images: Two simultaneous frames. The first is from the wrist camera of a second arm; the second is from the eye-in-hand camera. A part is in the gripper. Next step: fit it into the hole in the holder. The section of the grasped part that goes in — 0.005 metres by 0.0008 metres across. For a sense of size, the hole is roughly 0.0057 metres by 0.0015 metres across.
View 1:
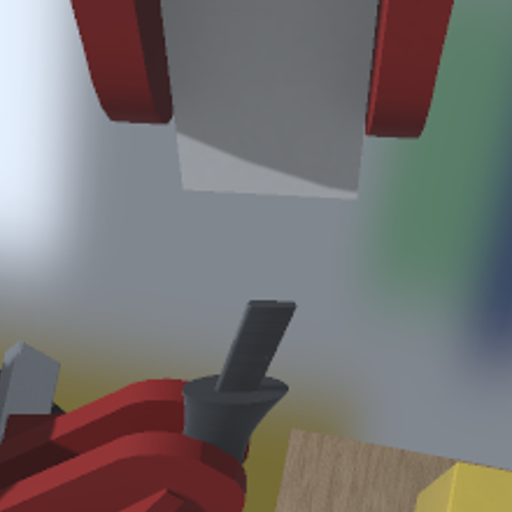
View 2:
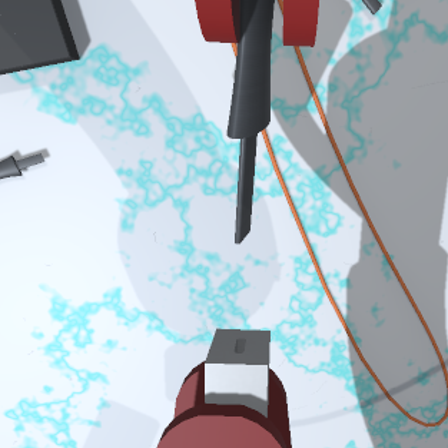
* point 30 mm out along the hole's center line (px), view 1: (273, 391)
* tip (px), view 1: (272, 304)
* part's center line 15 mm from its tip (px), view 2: (249, 128)
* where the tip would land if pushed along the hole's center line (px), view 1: (272, 152)
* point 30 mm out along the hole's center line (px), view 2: (243, 136)
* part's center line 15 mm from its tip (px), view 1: (237, 387)

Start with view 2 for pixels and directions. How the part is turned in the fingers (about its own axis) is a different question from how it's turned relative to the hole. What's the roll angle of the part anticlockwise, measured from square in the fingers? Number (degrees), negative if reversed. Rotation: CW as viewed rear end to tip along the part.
-15
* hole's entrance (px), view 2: (240, 345)

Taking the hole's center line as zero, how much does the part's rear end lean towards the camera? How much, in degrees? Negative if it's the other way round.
16

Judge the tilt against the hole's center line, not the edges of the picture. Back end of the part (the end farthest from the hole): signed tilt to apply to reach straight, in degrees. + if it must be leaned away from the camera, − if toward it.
16°

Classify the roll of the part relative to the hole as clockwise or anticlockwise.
clockwise

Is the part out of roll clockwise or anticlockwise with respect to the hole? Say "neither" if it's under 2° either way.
clockwise

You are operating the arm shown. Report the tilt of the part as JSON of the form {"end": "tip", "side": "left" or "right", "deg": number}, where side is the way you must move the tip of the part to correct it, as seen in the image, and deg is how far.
{"end": "tip", "side": "right", "deg": 3}
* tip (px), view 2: (242, 236)
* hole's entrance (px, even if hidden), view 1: (273, 153)
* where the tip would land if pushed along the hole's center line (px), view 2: (241, 345)

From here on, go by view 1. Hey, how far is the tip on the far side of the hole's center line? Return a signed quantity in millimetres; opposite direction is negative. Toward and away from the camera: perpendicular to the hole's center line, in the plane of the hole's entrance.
0.1

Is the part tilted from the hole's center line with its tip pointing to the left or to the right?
right

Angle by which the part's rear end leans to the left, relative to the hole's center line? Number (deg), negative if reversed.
15
